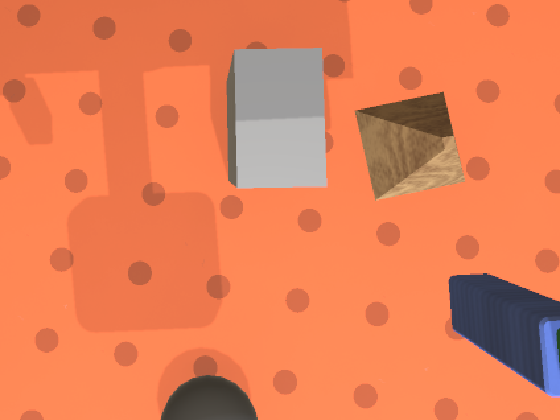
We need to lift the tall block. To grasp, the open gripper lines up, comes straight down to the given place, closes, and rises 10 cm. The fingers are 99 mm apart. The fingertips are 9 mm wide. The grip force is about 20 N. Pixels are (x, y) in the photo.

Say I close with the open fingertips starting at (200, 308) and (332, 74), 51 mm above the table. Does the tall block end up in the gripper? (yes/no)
no
